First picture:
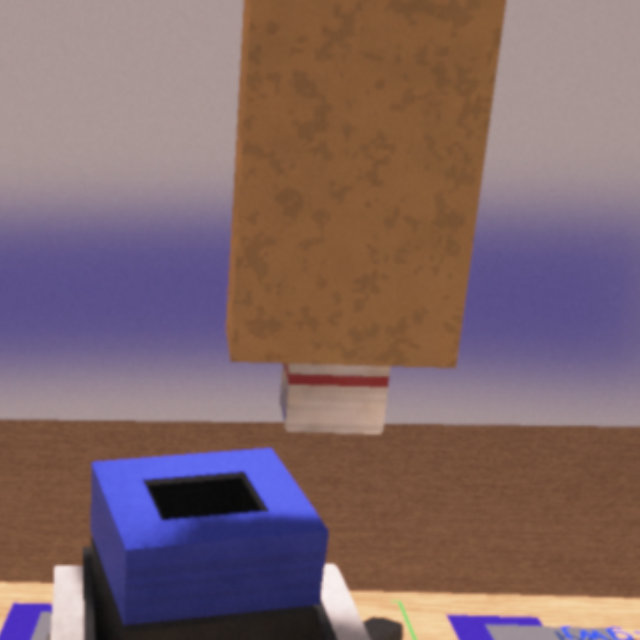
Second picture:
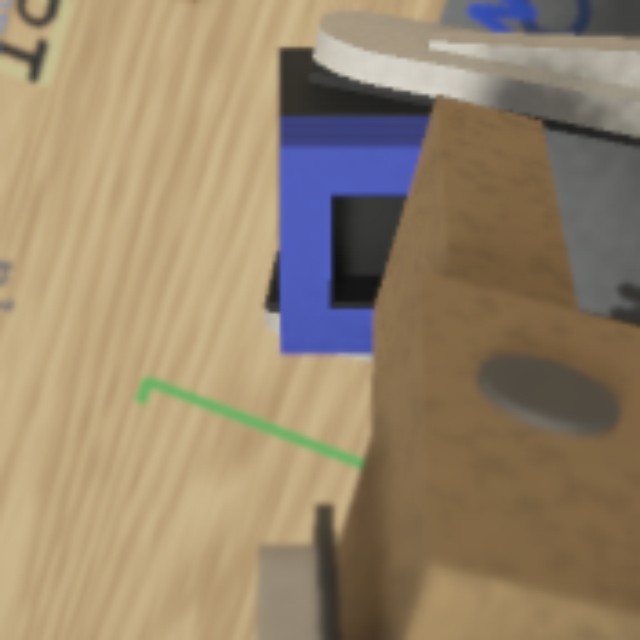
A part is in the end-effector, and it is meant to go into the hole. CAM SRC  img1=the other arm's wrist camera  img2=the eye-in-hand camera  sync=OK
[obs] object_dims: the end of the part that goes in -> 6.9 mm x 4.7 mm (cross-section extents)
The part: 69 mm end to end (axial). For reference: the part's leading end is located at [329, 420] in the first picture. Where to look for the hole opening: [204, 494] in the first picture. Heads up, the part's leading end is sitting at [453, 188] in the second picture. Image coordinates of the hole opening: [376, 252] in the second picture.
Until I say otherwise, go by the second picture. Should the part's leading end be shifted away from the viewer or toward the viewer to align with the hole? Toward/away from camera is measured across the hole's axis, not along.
Away
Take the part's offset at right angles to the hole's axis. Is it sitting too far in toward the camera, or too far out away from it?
Too far in toward the camera
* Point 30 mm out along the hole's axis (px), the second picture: [399, 446]
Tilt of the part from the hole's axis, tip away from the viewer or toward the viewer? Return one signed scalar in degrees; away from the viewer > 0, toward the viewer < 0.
0
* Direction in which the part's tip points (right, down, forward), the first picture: [-0.01, 0.92, 0.38]
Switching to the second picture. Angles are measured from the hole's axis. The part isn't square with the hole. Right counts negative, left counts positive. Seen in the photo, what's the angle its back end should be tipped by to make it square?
-3°
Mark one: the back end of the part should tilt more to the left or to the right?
right
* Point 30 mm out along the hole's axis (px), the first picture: [230, 107]
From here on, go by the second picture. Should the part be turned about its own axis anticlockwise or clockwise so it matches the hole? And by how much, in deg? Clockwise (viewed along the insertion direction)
Anticlockwise, 14 degrees
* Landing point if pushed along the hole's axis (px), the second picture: [444, 147]
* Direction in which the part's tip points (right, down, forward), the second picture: [0.04, -0.32, 0.95]
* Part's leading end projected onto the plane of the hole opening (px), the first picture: [318, 516]
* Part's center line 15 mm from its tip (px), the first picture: [348, 218]
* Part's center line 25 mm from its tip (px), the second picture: [465, 345]
